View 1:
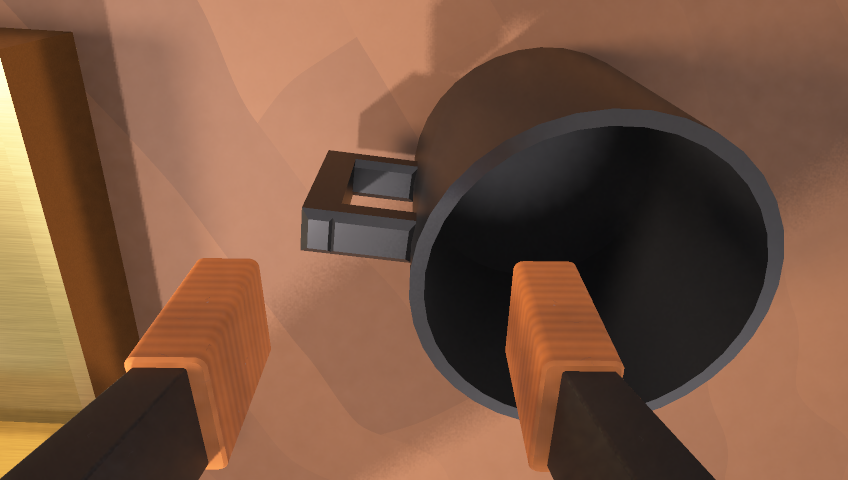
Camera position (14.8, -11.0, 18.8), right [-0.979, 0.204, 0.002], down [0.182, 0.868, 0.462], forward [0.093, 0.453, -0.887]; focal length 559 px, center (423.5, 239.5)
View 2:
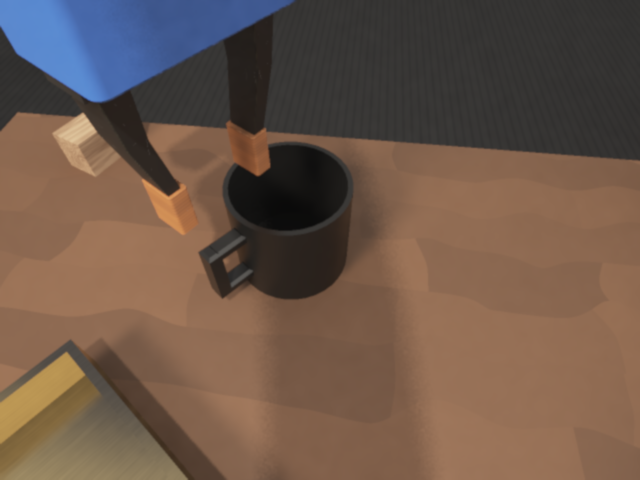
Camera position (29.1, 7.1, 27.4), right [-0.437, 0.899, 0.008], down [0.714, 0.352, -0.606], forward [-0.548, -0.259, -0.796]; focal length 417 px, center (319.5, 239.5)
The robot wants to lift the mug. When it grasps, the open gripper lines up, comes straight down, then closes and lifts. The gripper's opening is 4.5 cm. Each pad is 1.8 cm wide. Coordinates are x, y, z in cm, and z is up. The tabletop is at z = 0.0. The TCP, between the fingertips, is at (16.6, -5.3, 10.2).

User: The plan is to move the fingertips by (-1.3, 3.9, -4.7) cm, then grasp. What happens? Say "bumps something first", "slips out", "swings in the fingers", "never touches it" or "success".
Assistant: success

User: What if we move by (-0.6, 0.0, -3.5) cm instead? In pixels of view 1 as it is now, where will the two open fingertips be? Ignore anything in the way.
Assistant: (325, 220) and (513, 222)

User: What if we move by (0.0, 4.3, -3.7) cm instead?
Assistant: (350, 358) and (511, 359)
